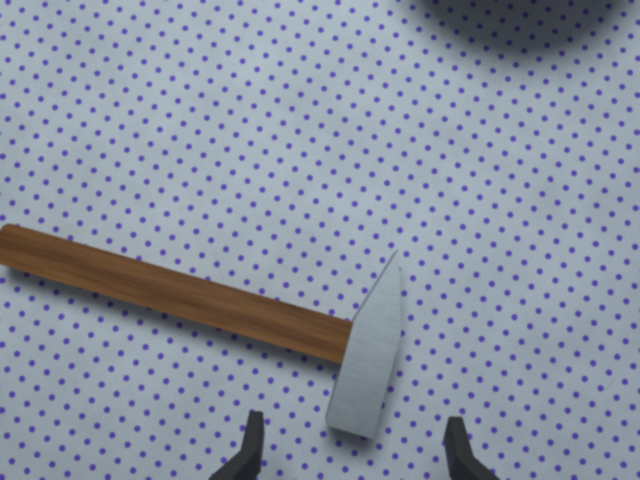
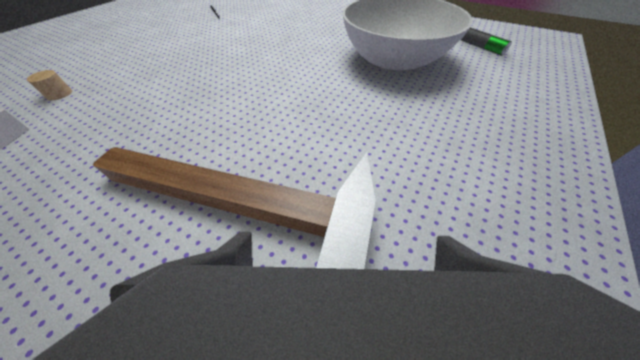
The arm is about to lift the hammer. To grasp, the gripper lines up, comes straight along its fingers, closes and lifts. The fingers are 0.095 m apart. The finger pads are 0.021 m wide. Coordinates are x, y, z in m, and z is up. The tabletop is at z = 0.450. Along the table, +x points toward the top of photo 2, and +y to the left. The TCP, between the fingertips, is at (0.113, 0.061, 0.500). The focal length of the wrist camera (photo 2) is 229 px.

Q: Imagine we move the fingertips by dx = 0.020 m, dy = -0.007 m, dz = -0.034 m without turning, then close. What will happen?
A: It's held firmly, and lifts cleanly.

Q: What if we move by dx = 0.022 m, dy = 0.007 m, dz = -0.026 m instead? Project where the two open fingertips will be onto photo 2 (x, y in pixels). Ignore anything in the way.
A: (257, 232) and (399, 235)

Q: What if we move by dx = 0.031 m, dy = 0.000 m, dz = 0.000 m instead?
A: (261, 201) and (419, 203)

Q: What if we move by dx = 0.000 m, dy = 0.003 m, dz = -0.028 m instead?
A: (259, 267) and (413, 270)

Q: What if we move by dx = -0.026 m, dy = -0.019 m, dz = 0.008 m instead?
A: (282, 303) and (507, 309)
